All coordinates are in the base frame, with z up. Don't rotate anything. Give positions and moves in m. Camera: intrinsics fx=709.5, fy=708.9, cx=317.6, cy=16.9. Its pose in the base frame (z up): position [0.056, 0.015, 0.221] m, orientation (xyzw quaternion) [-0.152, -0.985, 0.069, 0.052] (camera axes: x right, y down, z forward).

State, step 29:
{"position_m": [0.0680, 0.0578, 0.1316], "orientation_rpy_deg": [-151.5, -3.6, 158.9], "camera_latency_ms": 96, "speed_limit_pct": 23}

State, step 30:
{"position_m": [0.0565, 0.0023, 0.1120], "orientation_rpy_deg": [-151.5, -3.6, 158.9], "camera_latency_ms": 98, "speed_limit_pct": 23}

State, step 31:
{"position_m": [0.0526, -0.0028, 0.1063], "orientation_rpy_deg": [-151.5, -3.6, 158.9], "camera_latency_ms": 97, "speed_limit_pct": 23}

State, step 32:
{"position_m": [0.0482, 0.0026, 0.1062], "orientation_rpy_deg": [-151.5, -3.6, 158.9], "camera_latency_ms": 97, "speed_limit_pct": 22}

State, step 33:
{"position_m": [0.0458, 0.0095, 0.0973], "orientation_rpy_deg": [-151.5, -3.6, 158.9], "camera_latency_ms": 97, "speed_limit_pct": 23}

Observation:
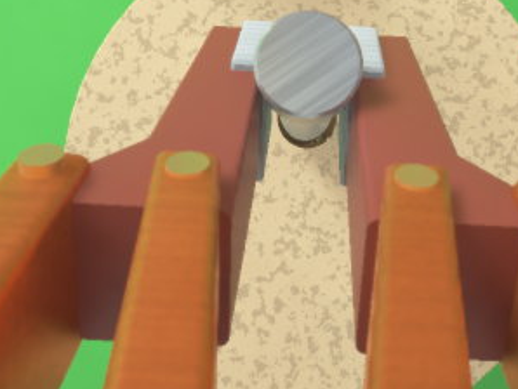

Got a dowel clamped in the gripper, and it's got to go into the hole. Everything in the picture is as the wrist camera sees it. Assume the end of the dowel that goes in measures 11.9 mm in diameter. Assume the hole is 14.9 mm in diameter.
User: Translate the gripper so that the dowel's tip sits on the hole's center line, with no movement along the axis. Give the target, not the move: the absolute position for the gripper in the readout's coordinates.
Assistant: [0.0454, 0.0101, 0.0973]
